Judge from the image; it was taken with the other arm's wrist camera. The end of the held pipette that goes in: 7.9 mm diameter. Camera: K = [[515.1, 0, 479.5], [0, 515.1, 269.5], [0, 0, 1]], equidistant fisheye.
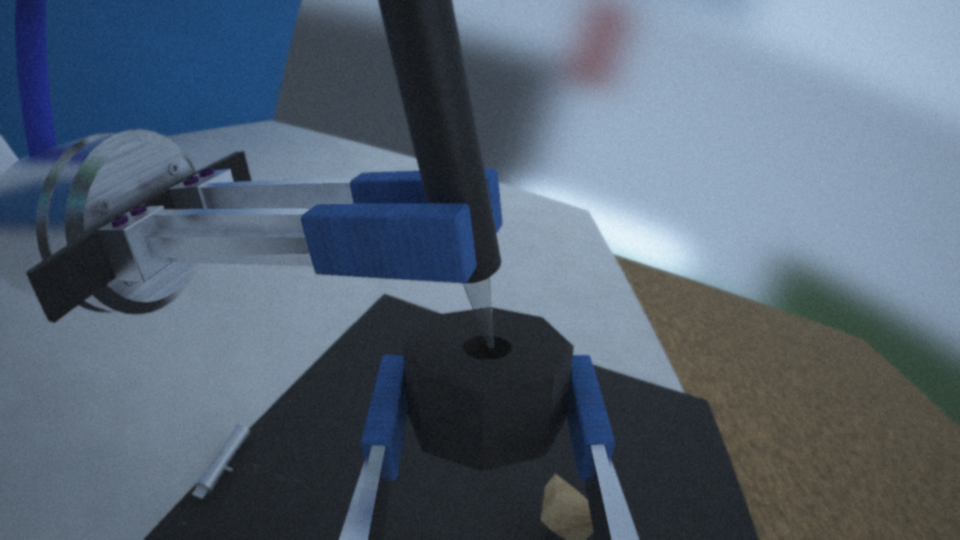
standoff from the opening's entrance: 2.8 mm
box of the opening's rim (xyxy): [462, 335, 512, 359]
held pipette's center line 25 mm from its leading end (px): [475, 274]
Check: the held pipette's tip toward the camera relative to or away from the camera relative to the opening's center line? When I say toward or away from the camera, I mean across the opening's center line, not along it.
toward
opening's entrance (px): [487, 347]
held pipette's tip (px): [490, 346]
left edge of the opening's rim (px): [462, 346]
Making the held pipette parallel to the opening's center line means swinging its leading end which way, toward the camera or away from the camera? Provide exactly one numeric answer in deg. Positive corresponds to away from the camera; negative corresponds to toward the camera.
-15
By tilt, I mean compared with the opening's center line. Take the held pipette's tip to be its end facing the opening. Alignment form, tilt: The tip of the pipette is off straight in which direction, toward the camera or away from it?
The tip is off straight by 15° away from the camera.
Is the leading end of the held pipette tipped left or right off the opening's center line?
right
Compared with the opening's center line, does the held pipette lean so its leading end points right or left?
right
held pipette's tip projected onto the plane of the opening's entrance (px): [490, 355]
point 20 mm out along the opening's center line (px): [488, 282]
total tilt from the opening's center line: 18°
